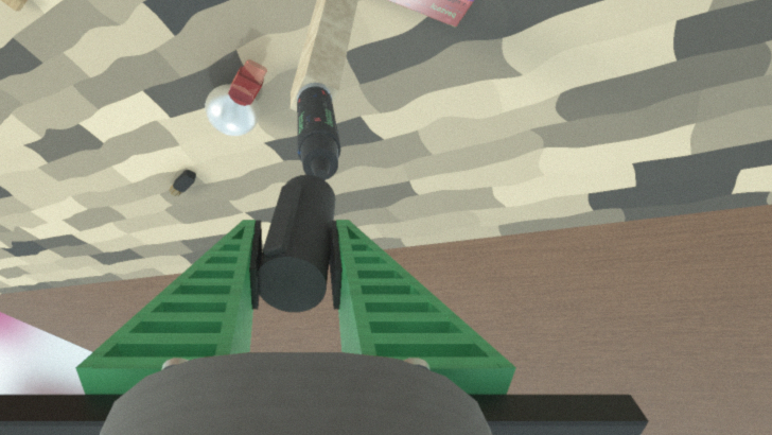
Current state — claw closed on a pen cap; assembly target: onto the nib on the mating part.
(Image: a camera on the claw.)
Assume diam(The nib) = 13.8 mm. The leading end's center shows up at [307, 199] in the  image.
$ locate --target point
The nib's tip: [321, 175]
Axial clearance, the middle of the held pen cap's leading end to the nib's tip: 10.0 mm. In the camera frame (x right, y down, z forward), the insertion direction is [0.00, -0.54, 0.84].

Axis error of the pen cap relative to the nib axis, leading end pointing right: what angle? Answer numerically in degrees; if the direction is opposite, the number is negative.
7

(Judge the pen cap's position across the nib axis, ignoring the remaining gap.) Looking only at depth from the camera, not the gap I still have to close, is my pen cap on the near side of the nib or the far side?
It's on the far side.

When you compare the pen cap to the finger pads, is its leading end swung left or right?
right

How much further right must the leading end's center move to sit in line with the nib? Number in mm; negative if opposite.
4.9

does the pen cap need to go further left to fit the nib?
no

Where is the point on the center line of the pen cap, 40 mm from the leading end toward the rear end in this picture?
[292, 278]

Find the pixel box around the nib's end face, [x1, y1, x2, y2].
[315, 169, 327, 180]

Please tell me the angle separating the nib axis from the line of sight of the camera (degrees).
27 deg

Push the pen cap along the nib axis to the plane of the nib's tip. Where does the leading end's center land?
[307, 184]

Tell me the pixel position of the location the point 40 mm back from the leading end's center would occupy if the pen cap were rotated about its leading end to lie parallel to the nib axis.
[311, 278]
